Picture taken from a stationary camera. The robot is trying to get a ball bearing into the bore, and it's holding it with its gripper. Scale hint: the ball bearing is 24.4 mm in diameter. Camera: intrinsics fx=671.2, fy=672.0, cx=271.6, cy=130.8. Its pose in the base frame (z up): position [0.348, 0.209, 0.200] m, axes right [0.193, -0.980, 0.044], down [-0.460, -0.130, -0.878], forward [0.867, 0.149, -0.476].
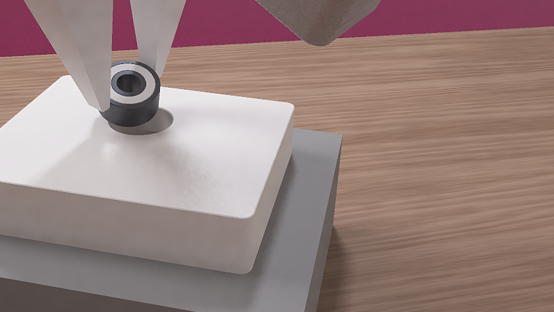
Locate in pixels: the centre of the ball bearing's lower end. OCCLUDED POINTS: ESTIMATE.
x=128, y=102
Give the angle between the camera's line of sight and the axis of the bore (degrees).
63°
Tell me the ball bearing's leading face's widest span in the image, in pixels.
62 px
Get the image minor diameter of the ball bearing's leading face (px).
47 px
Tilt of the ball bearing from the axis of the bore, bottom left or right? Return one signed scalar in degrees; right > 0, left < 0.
-4
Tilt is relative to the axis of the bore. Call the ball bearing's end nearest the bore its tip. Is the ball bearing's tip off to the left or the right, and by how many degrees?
The left, 4°
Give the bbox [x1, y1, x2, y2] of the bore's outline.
[108, 105, 172, 134]
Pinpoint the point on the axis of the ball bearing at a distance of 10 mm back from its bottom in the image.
x=128, y=86
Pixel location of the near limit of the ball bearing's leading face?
x=128, y=127
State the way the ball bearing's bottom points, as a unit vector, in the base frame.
[0.37, 0.23, -0.90]
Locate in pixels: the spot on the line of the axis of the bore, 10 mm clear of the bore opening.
x=139, y=96
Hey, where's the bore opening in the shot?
x=141, y=119
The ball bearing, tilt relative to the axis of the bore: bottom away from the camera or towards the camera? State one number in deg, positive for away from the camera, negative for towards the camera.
26
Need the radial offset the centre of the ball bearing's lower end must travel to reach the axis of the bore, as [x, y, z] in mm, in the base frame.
[-2.5, -6.2, 0.0]
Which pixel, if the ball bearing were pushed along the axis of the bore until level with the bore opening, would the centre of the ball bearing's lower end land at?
x=128, y=114
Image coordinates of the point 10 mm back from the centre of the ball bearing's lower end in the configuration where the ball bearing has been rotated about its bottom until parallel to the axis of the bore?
x=126, y=79
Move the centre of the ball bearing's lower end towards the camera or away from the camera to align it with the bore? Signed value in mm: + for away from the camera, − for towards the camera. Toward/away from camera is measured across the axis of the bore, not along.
-5
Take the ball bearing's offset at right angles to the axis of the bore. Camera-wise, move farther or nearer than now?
Nearer
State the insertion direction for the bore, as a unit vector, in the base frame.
[0.00, 0.00, -1.00]
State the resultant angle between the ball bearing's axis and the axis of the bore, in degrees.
26°
